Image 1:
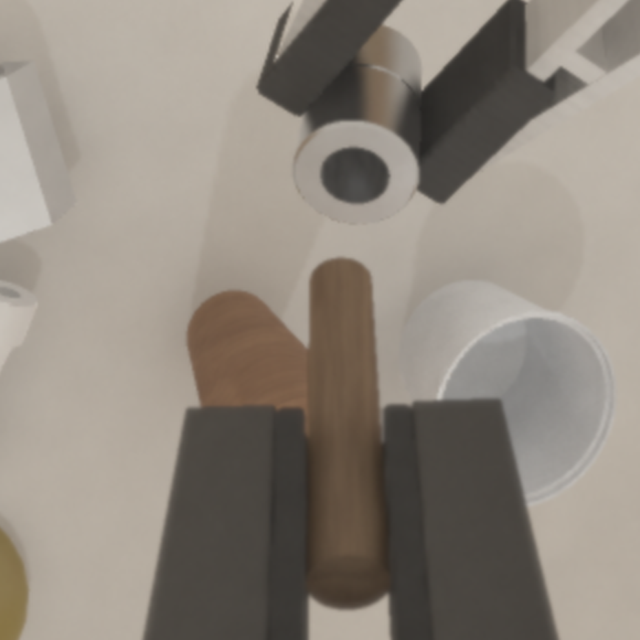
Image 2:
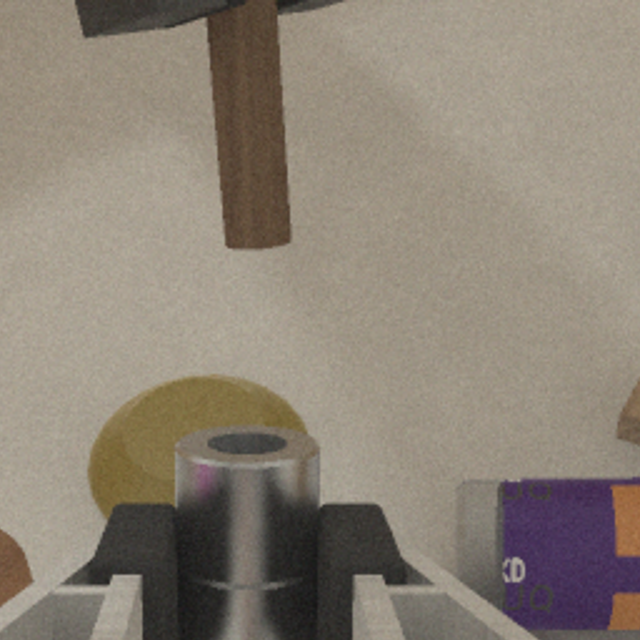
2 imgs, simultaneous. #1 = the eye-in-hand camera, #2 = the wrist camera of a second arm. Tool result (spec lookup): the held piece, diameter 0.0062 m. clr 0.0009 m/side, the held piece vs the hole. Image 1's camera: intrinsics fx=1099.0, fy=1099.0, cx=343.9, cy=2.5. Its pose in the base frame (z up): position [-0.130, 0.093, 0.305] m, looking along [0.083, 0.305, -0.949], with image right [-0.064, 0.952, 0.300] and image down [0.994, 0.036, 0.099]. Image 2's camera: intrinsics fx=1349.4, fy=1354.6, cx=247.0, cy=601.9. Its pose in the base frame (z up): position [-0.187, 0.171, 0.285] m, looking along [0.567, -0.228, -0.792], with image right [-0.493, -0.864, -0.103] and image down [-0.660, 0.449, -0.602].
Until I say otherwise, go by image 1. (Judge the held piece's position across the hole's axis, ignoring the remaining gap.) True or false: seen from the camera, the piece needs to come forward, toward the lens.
False
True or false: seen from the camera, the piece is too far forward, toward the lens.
True
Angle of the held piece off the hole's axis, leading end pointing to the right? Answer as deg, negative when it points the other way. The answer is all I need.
-6
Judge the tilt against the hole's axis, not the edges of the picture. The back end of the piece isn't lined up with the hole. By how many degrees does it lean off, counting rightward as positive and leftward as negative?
+6°
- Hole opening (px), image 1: (354, 175)
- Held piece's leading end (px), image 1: (340, 281)
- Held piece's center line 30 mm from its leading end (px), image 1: (347, 557)
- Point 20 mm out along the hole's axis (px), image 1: (340, 297)
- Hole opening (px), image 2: (247, 443)
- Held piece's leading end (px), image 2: (258, 242)
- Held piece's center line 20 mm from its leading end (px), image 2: (241, 9)
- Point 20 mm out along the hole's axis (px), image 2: (247, 237)
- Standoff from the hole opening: 20 mm
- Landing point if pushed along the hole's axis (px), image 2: (257, 447)
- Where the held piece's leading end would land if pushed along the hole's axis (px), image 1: (355, 163)
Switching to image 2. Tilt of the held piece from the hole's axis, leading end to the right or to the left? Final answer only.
Right
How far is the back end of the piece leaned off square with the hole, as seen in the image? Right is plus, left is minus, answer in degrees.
-4°
